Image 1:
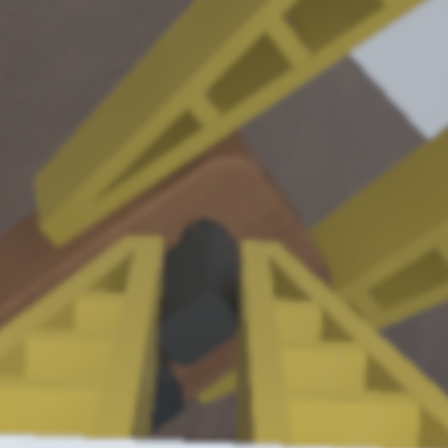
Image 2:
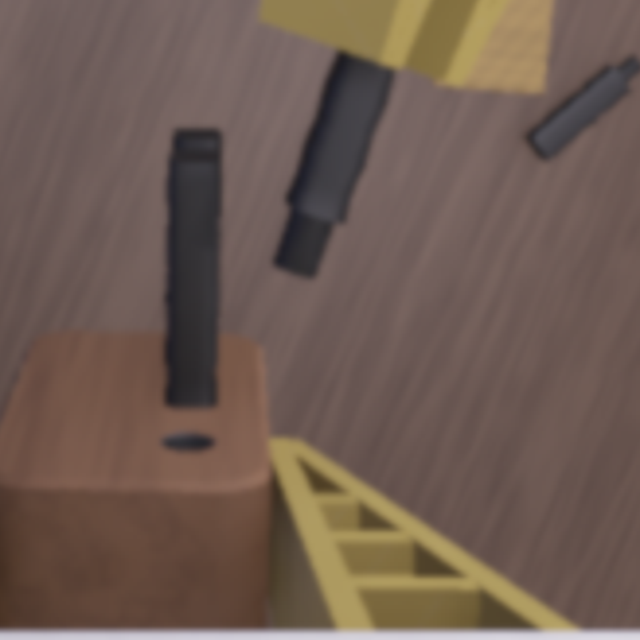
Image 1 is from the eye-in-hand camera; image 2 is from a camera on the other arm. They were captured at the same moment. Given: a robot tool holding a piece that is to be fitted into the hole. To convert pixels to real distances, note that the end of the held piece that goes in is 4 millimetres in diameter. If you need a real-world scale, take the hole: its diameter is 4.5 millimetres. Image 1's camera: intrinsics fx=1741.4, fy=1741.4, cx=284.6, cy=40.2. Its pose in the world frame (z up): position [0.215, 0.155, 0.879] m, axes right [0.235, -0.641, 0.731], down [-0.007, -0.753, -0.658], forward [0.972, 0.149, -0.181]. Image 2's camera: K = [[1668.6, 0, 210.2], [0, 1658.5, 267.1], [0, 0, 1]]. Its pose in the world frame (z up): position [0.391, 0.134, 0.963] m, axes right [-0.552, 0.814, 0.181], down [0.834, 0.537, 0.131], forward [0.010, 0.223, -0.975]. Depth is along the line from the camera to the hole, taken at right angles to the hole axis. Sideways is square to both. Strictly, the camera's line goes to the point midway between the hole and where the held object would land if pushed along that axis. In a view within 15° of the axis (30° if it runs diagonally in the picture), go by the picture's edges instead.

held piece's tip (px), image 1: (202, 241)
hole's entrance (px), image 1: (201, 237)
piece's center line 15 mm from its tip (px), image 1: (200, 283)
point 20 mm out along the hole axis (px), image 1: (241, 324)
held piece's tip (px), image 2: (293, 271)
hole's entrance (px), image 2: (188, 442)
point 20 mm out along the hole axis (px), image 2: (191, 222)
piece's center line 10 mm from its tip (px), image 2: (331, 160)
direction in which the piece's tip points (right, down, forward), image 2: [-0.31, 0.93, 0.17]
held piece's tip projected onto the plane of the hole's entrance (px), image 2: (287, 450)
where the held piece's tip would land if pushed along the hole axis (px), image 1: (171, 175)

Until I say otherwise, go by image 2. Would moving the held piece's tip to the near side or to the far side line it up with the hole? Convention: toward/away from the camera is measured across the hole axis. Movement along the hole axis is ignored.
far side

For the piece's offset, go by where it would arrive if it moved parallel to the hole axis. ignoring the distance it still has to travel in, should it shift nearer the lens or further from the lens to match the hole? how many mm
further from the lens, 2 mm

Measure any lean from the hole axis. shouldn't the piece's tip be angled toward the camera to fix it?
no

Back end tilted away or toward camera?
away

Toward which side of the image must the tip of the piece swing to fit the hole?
Right
